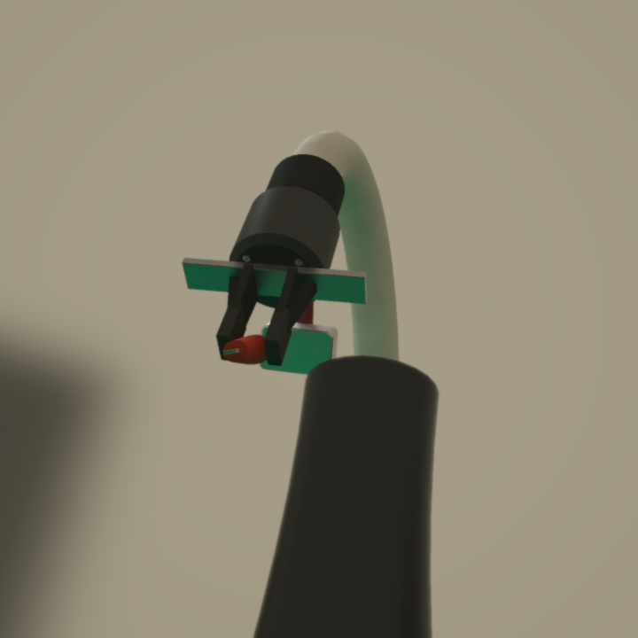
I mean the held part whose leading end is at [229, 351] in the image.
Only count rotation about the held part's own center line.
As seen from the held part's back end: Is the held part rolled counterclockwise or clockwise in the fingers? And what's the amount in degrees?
15° clockwise

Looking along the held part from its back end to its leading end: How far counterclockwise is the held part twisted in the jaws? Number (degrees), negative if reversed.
-15
